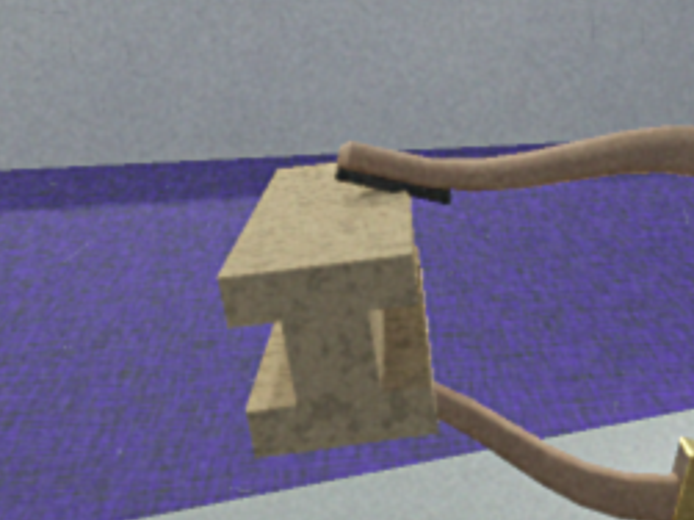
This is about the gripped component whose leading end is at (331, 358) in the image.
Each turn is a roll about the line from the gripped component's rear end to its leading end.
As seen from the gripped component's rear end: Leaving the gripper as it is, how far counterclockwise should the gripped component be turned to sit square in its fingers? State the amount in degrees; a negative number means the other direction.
19
